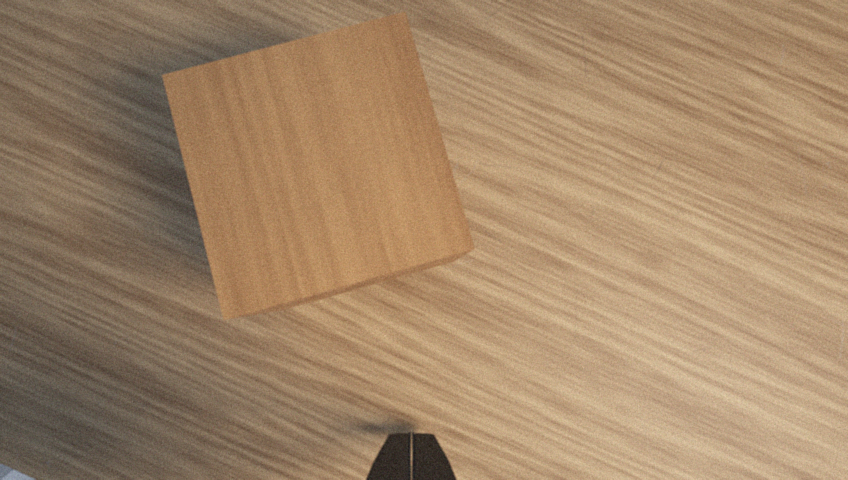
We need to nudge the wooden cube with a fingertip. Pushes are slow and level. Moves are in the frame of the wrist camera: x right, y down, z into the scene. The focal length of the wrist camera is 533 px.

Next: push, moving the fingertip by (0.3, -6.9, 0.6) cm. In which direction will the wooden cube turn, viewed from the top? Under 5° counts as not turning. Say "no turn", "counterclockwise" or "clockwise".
counterclockwise

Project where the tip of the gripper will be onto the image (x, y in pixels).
(420, 207)

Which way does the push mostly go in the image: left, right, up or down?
up

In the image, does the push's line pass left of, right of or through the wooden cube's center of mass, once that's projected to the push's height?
Right of it

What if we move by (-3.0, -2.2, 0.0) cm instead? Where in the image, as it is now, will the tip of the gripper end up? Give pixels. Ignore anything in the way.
(310, 363)
